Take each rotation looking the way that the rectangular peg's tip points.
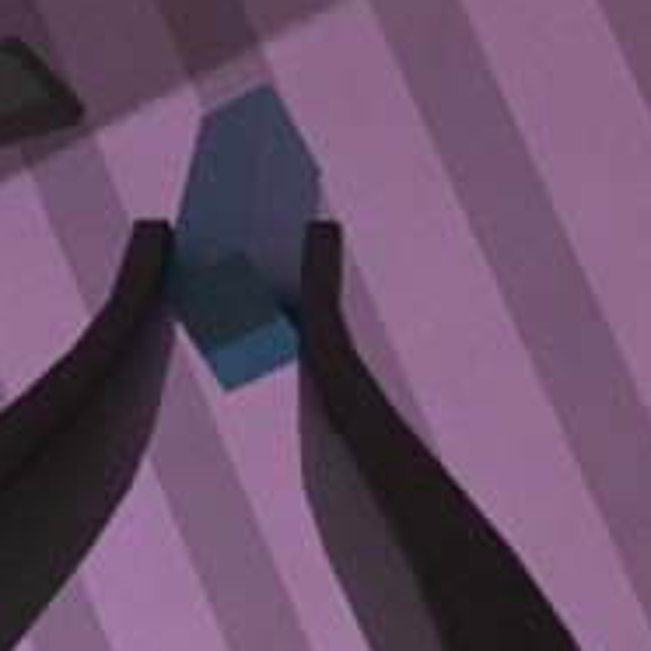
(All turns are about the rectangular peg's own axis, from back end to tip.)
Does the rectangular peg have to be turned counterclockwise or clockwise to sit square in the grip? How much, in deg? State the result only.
clockwise, 29°
